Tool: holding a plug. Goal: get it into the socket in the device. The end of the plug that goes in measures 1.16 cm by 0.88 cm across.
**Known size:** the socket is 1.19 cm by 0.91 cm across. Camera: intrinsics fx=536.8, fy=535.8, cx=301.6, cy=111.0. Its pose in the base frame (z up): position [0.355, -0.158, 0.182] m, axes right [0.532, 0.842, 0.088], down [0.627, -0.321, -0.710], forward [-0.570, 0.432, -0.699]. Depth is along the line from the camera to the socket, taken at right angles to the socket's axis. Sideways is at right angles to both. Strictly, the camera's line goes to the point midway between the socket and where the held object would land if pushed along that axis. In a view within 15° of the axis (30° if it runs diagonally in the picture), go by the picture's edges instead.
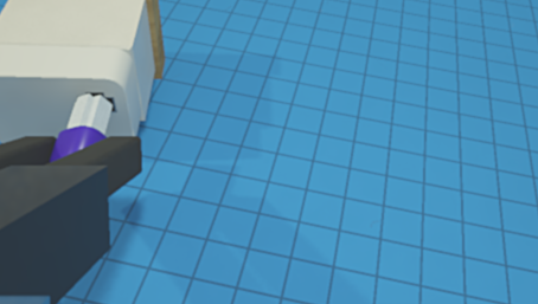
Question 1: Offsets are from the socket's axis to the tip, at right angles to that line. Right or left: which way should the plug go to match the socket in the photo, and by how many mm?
Right, 1 mm
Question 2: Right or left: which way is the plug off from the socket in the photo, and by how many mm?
Left, 1 mm
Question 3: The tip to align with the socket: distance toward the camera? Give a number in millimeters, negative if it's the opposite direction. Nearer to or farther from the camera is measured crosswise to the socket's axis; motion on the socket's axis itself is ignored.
-3
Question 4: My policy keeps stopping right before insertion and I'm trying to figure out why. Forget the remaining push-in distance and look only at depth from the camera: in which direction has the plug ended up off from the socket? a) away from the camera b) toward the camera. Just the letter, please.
b
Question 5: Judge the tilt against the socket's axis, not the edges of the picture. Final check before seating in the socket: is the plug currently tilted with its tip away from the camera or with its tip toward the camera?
It is tilted with its tip 10° toward the camera.
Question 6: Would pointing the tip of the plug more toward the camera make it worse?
Yes
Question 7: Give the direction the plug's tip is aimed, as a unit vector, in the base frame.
[-0.84, 0.52, 0.16]
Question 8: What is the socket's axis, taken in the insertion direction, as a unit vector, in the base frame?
[-0.88, 0.48, 0.00]
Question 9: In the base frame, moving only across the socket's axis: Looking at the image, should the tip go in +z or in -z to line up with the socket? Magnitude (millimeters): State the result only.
-z, 3 mm
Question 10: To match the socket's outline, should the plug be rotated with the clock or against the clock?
with
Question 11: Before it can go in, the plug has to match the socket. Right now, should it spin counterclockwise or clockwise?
clockwise
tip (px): (94,103)
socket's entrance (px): (97,104)
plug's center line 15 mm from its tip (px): (84,137)
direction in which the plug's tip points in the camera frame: [0.01, -0.80, 0.59]
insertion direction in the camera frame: [-0.06, -0.70, 0.71]
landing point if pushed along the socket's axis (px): (95,97)
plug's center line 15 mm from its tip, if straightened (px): (85,133)
